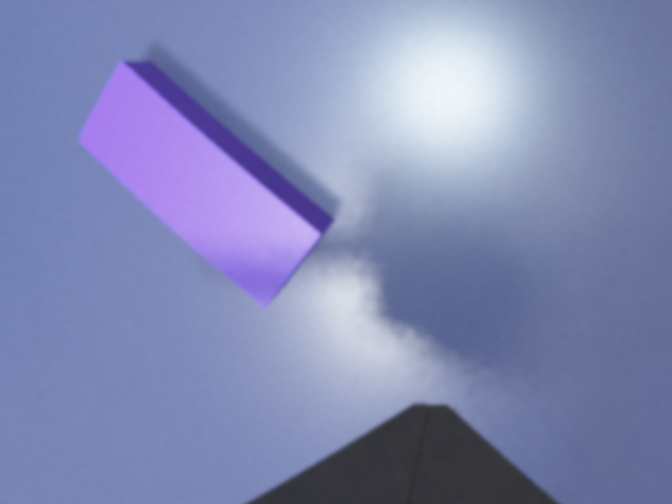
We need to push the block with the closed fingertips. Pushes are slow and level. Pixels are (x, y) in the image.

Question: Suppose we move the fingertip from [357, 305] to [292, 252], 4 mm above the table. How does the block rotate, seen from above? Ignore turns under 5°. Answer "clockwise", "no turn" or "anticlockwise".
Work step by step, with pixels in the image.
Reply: In the image, it goes mostly left.
The center of mass is at [200, 178]. Projected to the push's height, it's at [204, 176].
The push's line passes through the center of mass.
Pushing left, through the center of mass, slides it with almost no turn.
Answer: no turn
